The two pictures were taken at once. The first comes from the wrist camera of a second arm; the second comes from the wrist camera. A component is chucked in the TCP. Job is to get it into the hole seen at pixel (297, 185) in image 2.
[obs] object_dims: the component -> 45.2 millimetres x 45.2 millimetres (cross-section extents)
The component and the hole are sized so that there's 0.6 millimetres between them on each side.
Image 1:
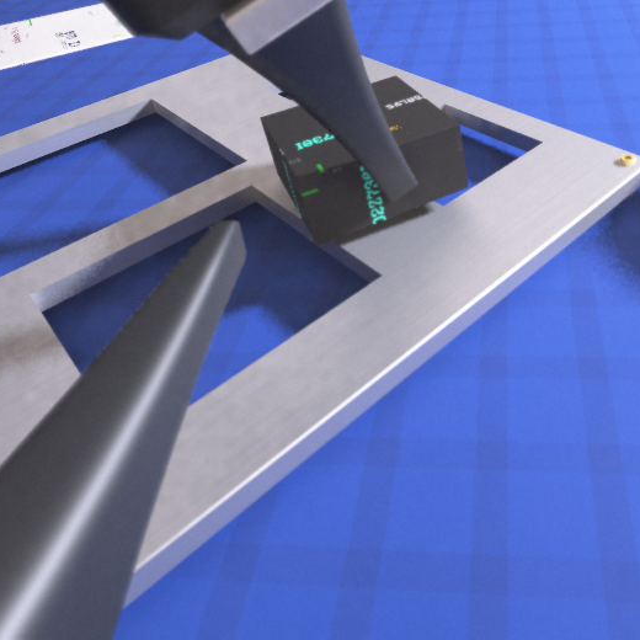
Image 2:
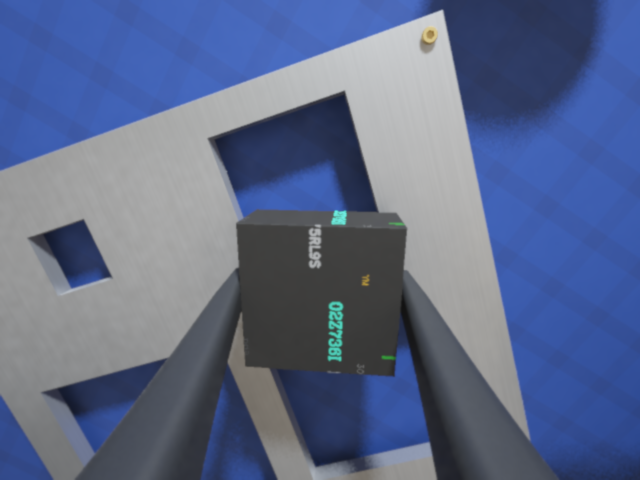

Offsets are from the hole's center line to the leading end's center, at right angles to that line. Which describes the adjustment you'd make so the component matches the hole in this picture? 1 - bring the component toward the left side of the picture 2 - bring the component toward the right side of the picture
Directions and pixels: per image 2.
1
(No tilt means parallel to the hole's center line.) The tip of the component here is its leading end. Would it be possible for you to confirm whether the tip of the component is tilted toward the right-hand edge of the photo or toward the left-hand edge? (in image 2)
It is tilted toward the right-hand edge.
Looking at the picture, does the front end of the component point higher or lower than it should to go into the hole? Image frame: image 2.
higher
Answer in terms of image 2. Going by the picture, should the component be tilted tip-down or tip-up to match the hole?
tip-down
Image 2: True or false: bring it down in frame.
False
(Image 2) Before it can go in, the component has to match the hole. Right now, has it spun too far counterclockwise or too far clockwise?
clockwise
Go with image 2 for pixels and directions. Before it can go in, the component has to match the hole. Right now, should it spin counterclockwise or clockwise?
counterclockwise
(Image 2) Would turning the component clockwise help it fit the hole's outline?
No.
